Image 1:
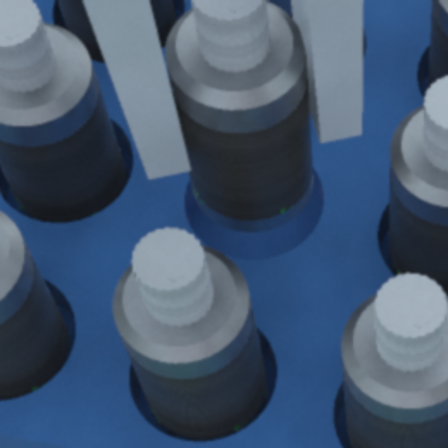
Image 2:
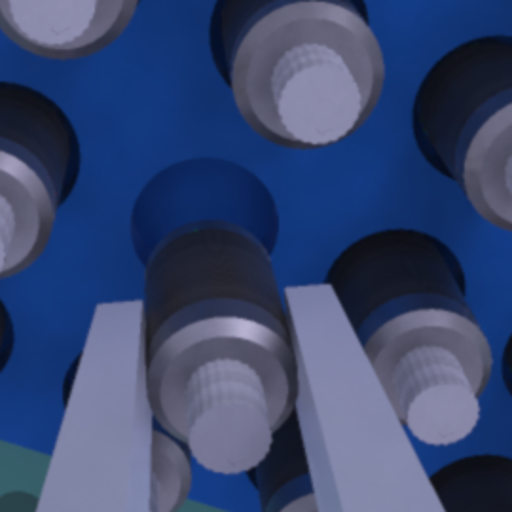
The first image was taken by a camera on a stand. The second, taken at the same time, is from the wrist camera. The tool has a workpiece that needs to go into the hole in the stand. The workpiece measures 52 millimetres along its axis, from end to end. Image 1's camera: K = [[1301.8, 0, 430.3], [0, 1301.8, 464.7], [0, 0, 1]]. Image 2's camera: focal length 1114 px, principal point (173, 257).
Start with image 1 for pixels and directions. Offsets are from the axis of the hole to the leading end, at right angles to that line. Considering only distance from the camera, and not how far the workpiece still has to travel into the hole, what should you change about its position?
Move it farther from the camera
